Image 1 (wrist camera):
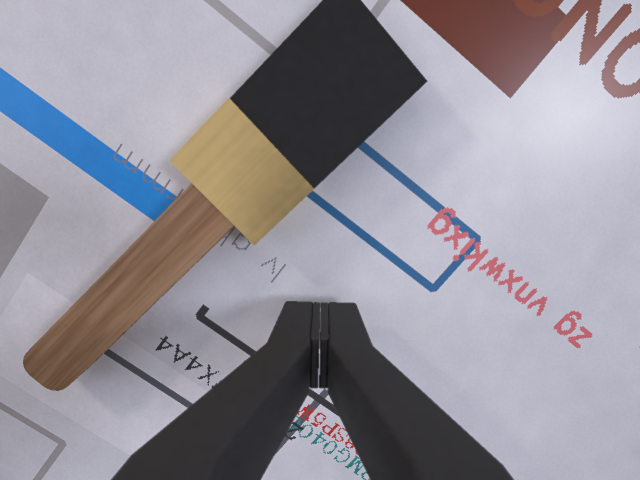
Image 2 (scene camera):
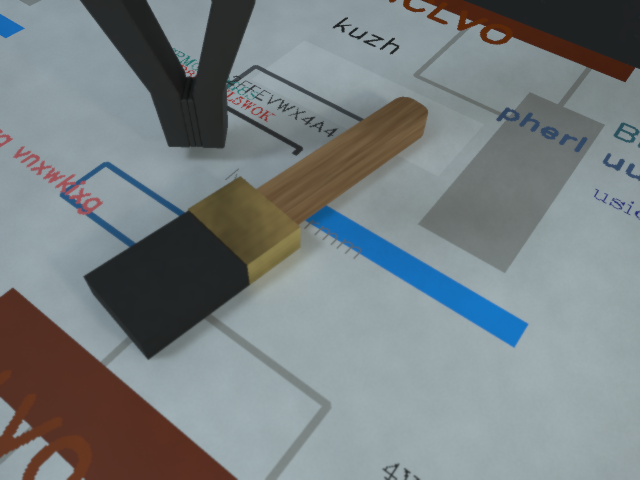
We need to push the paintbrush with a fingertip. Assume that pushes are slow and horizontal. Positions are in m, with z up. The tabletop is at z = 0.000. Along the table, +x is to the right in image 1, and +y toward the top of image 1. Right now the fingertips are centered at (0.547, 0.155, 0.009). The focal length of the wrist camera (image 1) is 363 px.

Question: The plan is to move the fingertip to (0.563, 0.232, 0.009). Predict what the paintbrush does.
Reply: It slides, and turns counterclockwise by about 15° (seen from above).
